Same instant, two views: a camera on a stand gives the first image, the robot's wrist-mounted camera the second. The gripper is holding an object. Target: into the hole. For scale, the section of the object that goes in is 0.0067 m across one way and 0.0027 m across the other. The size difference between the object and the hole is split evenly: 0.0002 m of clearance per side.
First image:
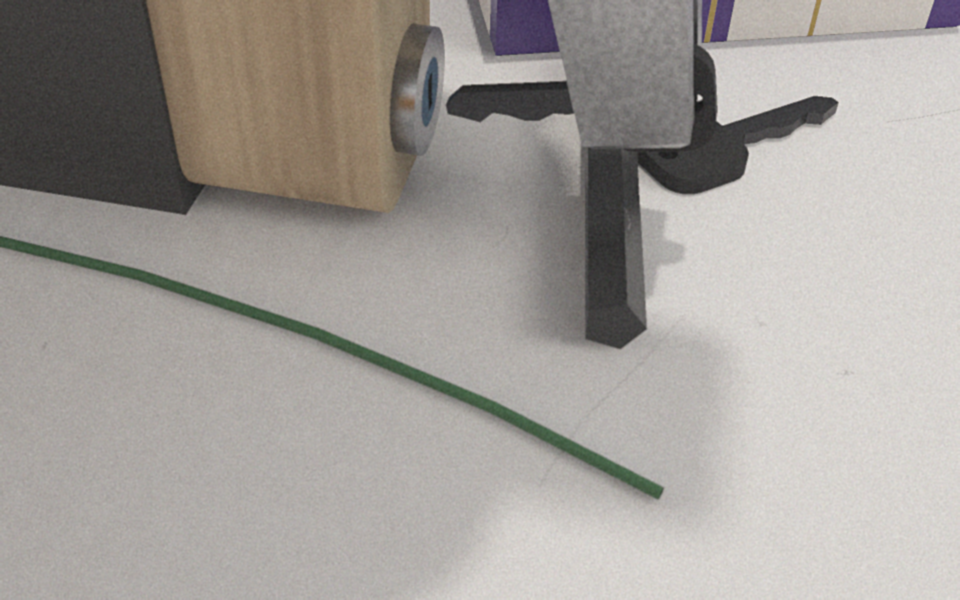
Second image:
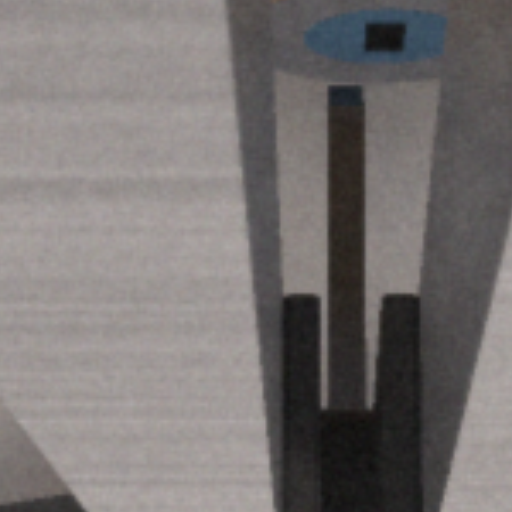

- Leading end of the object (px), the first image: [448, 105]
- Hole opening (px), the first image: [430, 91]
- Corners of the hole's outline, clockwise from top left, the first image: [431, 70], [432, 103], [428, 113], [427, 80]
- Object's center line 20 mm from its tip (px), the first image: [557, 101]
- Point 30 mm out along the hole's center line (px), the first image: [594, 114]
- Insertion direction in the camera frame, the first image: [-0.98, -0.16, 0.14]
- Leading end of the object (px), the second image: [345, 91]
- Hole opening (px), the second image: [384, 37]
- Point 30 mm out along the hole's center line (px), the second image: [390, 423]
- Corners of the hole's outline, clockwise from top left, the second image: [365, 22], [407, 21], [403, 51], [363, 52]
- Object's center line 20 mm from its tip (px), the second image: [346, 333]
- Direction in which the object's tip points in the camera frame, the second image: [0.00, -0.97, 0.26]
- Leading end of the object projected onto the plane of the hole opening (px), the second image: [344, 38]
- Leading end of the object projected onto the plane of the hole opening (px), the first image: [425, 102]
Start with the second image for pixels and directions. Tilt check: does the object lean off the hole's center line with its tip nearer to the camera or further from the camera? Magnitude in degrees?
12° further
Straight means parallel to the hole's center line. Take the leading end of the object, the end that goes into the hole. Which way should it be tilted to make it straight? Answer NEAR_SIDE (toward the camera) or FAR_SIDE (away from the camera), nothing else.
NEAR_SIDE
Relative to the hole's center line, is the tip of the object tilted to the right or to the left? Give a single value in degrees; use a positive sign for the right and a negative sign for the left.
0
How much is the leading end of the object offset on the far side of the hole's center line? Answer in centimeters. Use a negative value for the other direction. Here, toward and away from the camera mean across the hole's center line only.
0.0
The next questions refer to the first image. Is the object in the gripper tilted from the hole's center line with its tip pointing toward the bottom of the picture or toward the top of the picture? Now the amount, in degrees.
9° down
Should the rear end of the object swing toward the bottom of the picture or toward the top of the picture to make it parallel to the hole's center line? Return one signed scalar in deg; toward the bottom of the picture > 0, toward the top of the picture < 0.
9
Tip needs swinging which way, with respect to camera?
Toward the camera.
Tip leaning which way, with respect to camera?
Away from the camera.
